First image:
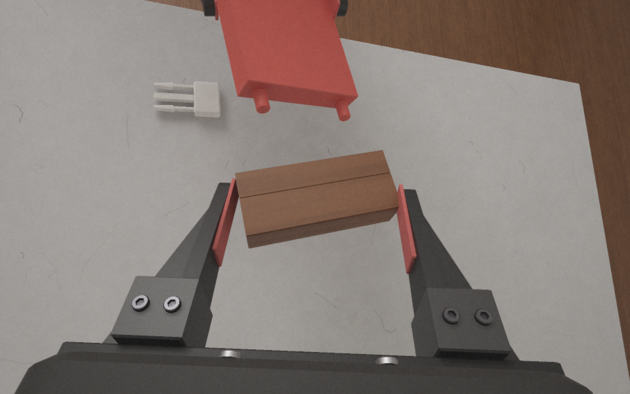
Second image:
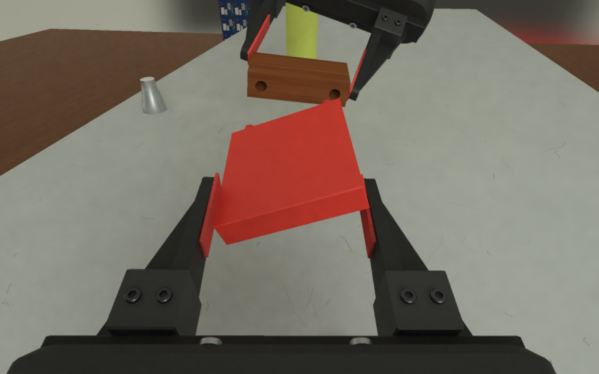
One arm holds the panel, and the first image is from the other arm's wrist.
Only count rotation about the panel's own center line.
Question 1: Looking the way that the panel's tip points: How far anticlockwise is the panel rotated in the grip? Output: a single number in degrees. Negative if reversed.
20
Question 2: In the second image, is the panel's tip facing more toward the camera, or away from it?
Away
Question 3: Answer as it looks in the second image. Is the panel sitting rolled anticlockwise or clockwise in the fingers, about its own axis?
Anticlockwise
